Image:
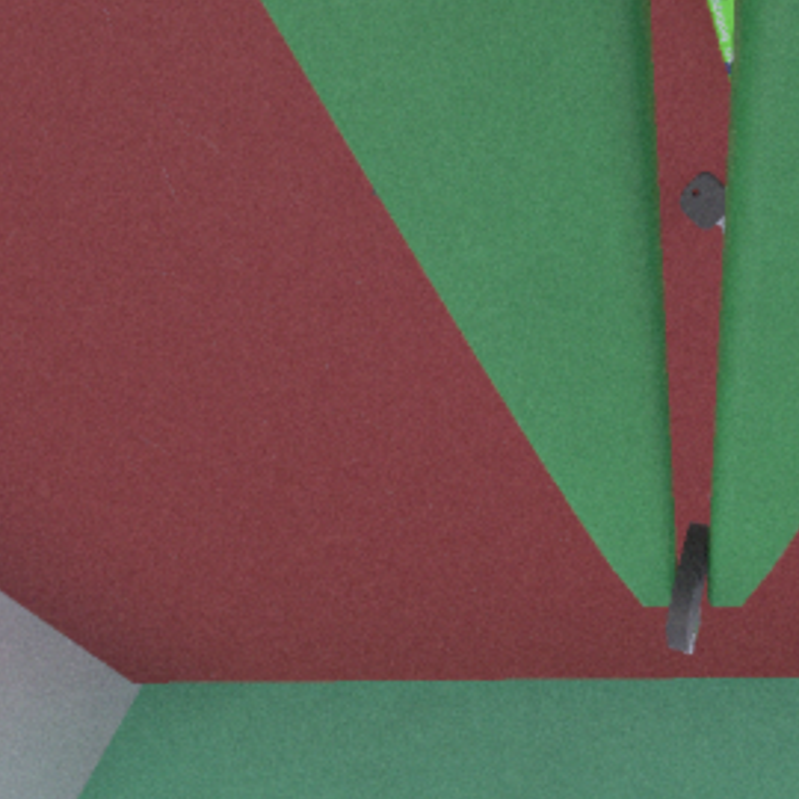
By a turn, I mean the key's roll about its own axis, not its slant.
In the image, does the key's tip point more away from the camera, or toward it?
Away
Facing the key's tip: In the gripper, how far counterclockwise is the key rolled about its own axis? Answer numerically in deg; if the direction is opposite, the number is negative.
12.5
